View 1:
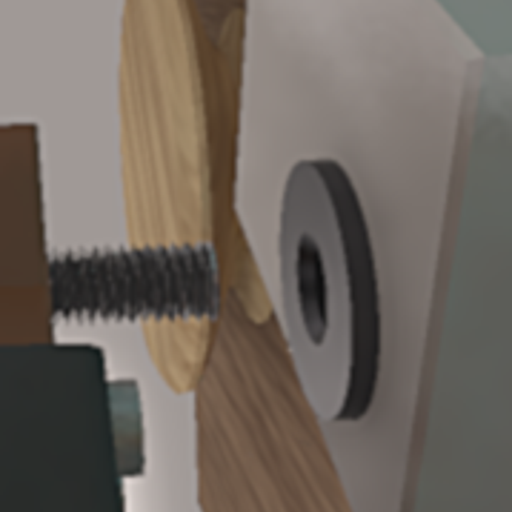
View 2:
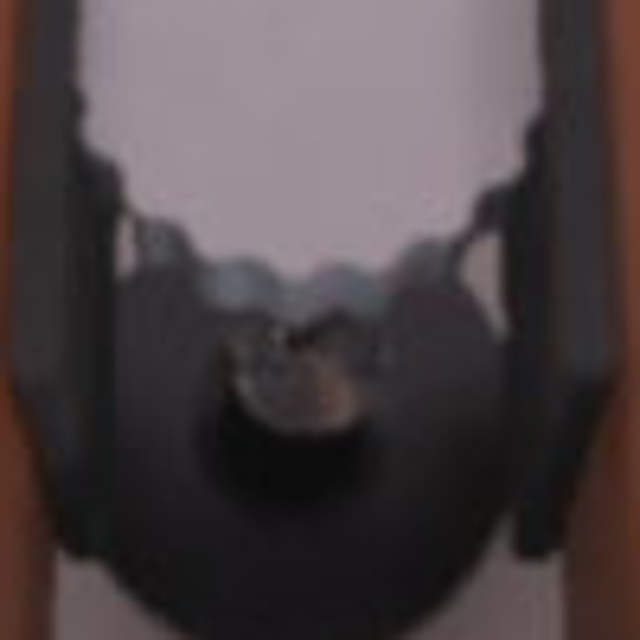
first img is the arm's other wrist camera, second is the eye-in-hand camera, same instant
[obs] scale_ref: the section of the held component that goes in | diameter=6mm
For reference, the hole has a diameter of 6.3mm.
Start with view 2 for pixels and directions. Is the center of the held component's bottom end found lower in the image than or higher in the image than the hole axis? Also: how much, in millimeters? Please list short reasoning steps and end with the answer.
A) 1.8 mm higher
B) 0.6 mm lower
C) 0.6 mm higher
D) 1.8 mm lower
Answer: Tip at [310, 359], hole at [292, 422]
Gap along the axis ≈ 7.1 mm
Pushed straight in, it lands at [306, 406]
Its miss has a component of 15.5 px up in the image
Scale that way ≈ 24.48 px/mm
Offset = 15.5 / 24.48 = 0.6 mm
Answer: C
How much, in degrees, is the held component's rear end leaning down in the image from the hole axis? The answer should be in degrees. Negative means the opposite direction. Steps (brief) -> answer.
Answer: Tip at [310, 359]
30 mm back along its center line: [310, 79]
If it were straight, that would be at [336, 90]
The difference has a component of 10.9 px up in the image
At about 31.43 px/mm, that's 10.9 / 31.43 = 0.3 mm
Its rear end leans asin(0.3 / 30) = 1° that way, so its tip points down in the image
Answer: -1
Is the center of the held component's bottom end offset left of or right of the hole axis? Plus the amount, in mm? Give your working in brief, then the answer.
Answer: Tip at [310, 359], hole at [292, 422]
Gap along the axis ≈ 7.1 mm
Pushed straight in, it lands at [306, 406]
Its miss has a component of 13.6 px right
Scale that way ≈ 24.34 px/mm
Offset = 13.6 / 24.34 = 0.6 mm
Answer: right, 0.6 mm
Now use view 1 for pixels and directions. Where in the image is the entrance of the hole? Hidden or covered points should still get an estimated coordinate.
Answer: [311, 287]
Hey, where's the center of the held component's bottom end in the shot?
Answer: [213, 280]
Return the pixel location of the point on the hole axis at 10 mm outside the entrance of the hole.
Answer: [174, 293]
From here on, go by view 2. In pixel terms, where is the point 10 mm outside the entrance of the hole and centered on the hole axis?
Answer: [297, 355]
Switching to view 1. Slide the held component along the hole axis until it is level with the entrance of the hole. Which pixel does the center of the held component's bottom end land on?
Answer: [311, 277]
